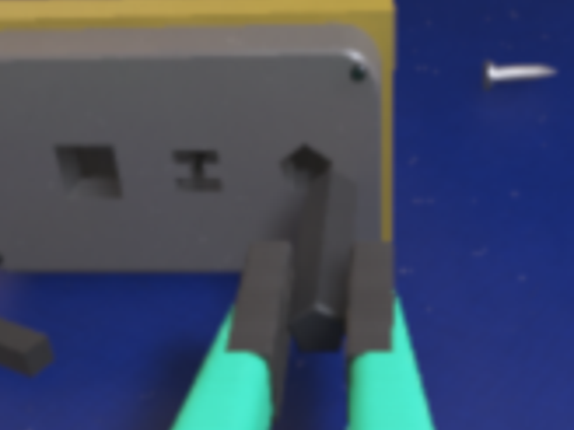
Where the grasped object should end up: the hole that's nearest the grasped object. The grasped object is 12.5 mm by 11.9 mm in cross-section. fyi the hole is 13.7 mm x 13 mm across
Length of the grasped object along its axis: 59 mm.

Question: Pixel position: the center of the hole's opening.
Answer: x=306, y=170
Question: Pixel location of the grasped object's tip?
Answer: x=332, y=190
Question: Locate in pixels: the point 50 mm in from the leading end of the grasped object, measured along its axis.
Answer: x=320, y=305
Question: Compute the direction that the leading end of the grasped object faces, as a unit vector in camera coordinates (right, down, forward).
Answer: [0.04, -0.56, 0.83]
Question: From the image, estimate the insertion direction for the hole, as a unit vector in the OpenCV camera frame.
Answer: [0.04, -0.56, 0.83]
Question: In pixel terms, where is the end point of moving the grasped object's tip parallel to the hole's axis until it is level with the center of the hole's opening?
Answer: x=333, y=184
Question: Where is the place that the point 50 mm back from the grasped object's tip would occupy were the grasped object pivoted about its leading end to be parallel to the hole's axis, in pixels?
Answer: x=320, y=304
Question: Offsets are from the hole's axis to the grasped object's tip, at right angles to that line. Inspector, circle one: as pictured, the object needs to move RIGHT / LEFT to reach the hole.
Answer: Left
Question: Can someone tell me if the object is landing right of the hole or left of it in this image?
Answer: It's landing right of it.
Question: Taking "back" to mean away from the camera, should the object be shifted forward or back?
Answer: forward
